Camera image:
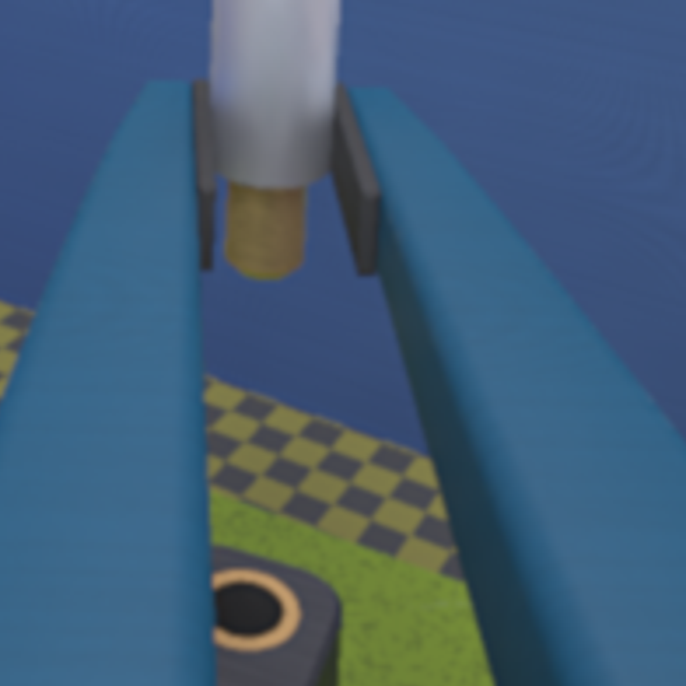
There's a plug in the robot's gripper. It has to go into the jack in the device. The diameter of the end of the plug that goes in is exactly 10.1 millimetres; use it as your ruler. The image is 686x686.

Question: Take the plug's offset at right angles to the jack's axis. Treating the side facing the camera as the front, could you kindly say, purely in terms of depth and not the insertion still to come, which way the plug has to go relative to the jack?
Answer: Toward the front
